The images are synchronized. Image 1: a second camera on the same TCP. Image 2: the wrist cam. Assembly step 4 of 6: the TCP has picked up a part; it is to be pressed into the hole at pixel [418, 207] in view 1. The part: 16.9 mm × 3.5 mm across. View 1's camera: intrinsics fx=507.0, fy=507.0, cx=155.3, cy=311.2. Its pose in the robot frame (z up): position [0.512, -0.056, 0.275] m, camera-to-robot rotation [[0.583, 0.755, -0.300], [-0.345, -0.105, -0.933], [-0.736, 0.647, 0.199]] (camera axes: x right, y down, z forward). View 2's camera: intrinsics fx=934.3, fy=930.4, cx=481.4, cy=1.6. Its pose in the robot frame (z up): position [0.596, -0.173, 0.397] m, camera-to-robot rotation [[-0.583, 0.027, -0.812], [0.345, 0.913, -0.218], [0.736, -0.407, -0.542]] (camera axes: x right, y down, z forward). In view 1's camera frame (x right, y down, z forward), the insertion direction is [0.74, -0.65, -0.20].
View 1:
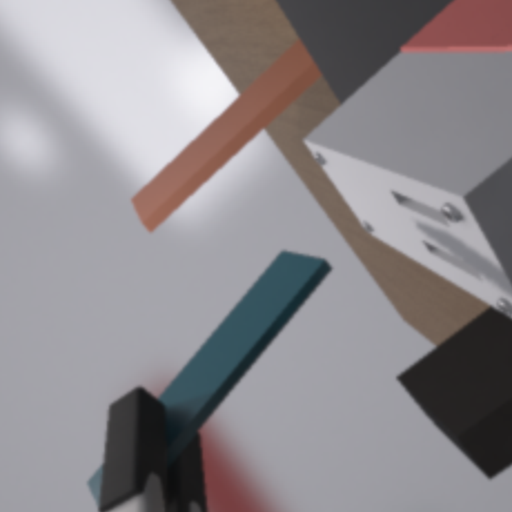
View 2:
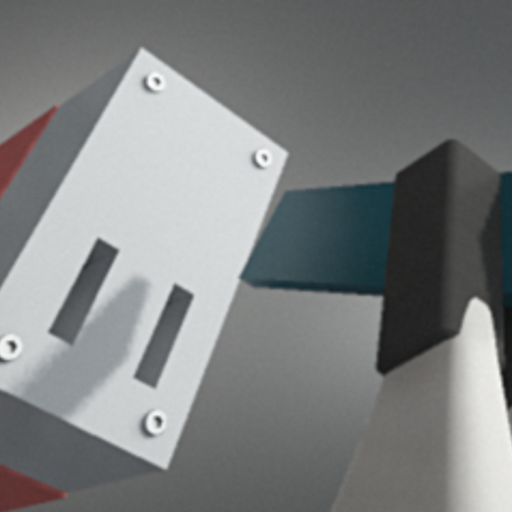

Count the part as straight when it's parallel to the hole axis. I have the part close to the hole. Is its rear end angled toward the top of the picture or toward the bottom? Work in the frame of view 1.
Bottom
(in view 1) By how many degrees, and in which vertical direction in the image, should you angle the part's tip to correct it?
10.2° down
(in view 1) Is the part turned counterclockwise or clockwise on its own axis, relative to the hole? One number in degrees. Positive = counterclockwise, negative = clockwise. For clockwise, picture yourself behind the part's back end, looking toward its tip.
0.0
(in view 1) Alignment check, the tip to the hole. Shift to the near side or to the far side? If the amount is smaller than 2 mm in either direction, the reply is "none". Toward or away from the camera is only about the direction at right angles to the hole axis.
Near side
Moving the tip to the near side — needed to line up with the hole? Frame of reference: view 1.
Yes
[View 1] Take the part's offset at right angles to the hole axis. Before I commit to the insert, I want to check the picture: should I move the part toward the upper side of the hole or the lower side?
Move it toward the lower side in the picture.
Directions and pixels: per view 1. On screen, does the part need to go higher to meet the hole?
No
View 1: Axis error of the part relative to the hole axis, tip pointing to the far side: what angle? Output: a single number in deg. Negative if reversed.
14.2
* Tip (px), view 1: [306, 258]
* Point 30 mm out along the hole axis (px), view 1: [307, 298]
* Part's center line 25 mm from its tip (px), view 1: [242, 335]
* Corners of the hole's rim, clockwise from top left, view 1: [389, 189], [441, 211], [451, 227], [398, 204]
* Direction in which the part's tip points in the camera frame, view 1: [0.65, -0.76, 0.07]
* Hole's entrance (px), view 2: [165, 334]
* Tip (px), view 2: [269, 238]
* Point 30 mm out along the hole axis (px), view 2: [268, 294]
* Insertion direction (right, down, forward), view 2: [-0.74, 0.41, 0.54]
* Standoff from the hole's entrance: 23.4 mm
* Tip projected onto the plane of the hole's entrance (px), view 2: [193, 271]
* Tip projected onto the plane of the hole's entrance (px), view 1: [384, 192]
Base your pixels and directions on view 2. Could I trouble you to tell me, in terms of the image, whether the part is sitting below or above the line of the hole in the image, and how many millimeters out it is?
Above, 8.6 mm
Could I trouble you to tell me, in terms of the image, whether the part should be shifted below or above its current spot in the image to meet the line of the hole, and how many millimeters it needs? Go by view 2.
Below, 8.6 mm
